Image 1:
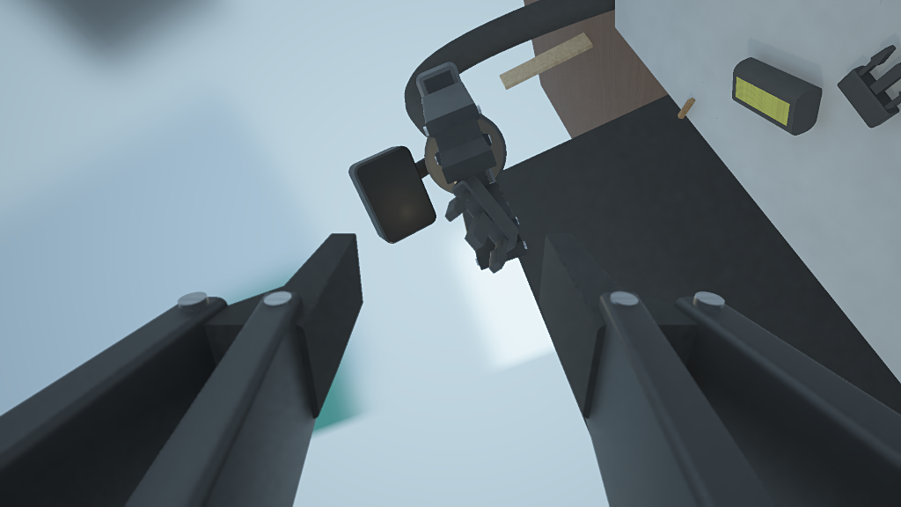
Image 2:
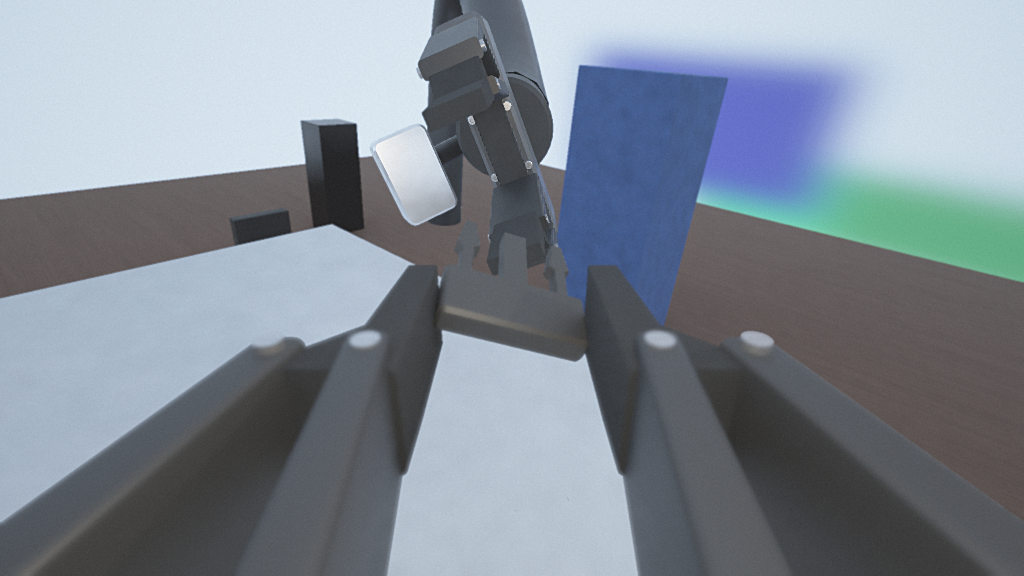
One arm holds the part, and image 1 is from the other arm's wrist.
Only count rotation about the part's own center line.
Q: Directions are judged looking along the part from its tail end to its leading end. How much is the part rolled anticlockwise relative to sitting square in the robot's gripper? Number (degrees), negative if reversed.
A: -19.4
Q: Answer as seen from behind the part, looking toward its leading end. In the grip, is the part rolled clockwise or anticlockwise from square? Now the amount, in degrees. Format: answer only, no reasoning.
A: clockwise, 19.4°
